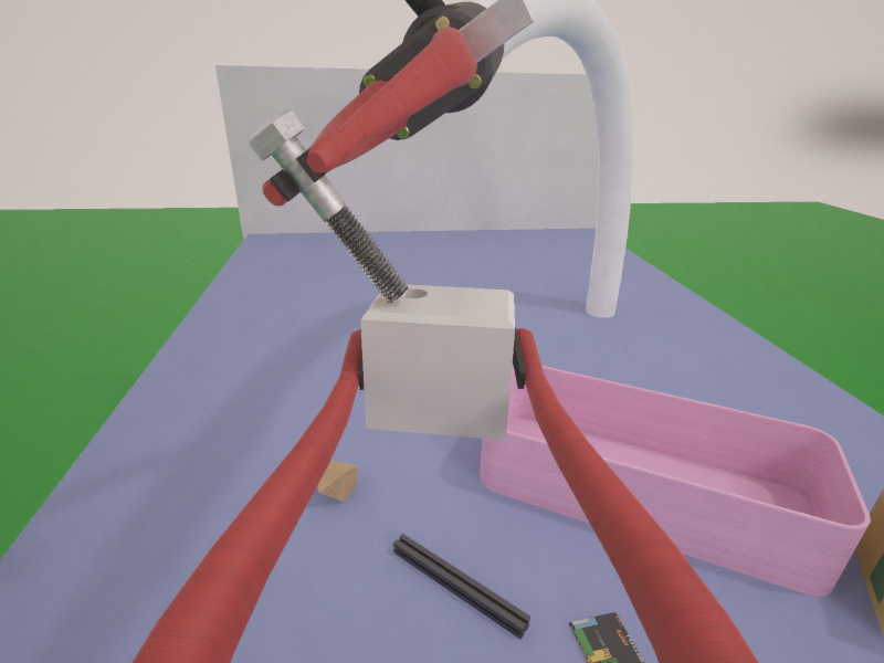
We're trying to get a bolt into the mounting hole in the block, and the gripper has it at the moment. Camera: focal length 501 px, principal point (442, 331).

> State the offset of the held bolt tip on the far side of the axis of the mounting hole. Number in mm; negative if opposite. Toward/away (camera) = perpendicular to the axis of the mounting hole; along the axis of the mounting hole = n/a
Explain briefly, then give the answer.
Tip at (398, 295), mounting hole at (412, 293)
Gap along the axis ≈ 1.7 mm
Pushed straight in, it lands at (398, 303)
Its miss has a component of 9.6 px nearer to the camera
Scale that way ≈ 1.51 px/mm
Offset = 9.6 / 1.51 = 6.4 mm
=> -6.4

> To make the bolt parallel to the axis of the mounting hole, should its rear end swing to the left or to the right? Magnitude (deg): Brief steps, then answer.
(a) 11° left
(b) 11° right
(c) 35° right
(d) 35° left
Tip at (398, 295)
30 mm back along its center line: (308, 177)
If it were straight, that would be at (395, 149)
The difference has a component of 88.9 px to the left
At about 5.22 px/mm, that's 88.9 / 5.22 = 17.0 mm
Its rear end leans asin(17.0 / 30) = 35° that way, so its tip points to the right
=> c

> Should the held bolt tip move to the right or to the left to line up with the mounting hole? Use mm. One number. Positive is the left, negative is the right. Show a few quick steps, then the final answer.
Tip at (398, 295), mounting hole at (412, 293)
Gap along the axis ≈ 1.7 mm
Pushed straight in, it lands at (398, 303)
Its miss has a component of 14.1 px to the left
Scale that way ≈ 4.46 px/mm
Offset = 14.1 / 4.46 = 3.2 mm
=> -3.2

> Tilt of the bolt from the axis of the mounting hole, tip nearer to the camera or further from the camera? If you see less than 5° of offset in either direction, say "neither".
neither

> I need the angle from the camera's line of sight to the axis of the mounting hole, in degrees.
71

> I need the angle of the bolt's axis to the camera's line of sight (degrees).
73

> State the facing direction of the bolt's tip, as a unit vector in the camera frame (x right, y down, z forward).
[0.55, 0.74, 0.39]

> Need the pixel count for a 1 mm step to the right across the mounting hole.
4.3

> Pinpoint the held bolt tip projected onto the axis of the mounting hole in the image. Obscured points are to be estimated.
(412, 286)
